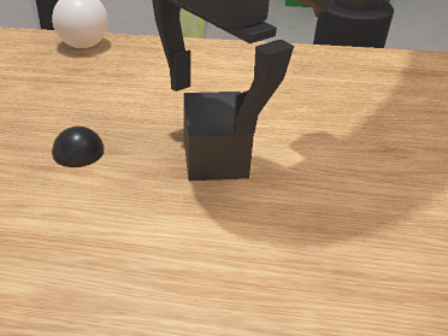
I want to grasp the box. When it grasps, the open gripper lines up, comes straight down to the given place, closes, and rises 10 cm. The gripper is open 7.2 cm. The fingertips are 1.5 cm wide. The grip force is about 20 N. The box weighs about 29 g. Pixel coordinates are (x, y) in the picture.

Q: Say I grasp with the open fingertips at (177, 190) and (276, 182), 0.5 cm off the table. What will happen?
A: The fingers miss it, and close on air.
